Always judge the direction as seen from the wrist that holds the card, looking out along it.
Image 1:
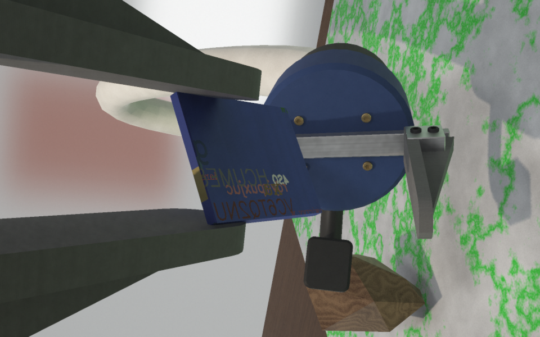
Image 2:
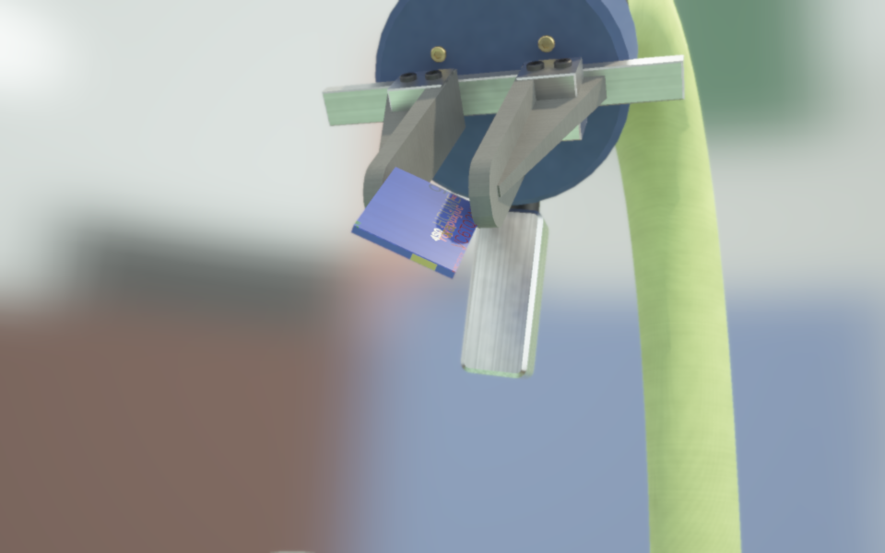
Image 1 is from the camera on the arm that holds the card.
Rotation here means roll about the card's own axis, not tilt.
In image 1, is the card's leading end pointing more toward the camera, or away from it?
away

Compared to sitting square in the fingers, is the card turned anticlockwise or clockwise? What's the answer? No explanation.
anticlockwise
